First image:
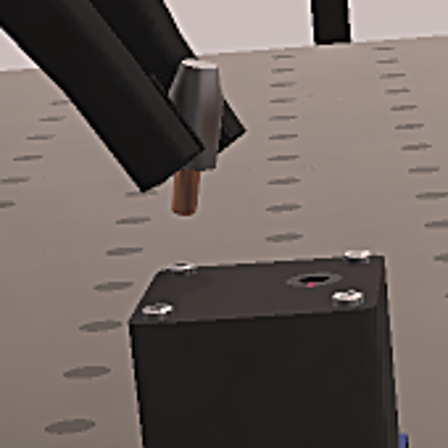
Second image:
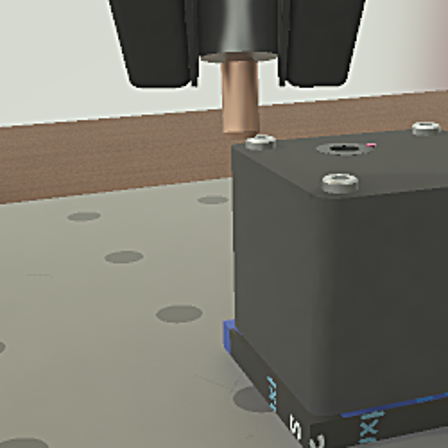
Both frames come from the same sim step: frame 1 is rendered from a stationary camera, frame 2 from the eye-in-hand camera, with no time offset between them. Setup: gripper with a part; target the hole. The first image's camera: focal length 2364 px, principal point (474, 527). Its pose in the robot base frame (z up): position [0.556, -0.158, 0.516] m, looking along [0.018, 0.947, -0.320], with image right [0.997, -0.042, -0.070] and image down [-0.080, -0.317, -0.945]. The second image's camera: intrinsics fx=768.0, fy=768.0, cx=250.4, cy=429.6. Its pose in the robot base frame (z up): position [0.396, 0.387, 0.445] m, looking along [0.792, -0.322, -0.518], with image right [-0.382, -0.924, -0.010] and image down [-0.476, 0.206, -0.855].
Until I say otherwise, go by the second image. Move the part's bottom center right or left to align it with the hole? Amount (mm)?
17.7 mm right
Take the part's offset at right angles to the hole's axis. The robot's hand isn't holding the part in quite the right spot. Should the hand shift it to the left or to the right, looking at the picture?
It should shift it to the right.
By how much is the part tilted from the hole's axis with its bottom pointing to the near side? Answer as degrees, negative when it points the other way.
13
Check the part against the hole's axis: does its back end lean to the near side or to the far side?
Far side
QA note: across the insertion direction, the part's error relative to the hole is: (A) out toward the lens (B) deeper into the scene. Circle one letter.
A
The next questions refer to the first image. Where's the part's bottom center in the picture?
(183, 213)
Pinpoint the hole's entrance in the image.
(313, 279)
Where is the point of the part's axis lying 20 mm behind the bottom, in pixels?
(193, 121)
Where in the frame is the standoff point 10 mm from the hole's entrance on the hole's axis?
(309, 230)
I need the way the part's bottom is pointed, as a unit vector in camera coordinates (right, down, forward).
[-0.15, 0.92, 0.37]
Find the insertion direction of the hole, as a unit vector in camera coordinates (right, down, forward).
[0.07, 0.95, 0.32]
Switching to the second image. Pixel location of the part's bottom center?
(241, 138)
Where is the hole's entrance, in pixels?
(344, 148)
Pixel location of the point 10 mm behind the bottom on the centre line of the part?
(239, 65)
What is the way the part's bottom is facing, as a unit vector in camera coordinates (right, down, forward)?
[0.03, 0.95, 0.31]
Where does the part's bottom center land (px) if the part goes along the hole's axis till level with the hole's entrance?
(242, 200)
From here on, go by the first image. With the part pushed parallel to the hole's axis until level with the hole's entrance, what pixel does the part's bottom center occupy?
(187, 256)
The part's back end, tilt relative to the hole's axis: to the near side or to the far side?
Near side
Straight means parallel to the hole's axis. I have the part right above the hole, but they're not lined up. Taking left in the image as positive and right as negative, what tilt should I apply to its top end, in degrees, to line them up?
12°
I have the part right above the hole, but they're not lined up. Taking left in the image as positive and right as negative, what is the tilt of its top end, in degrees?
-12°
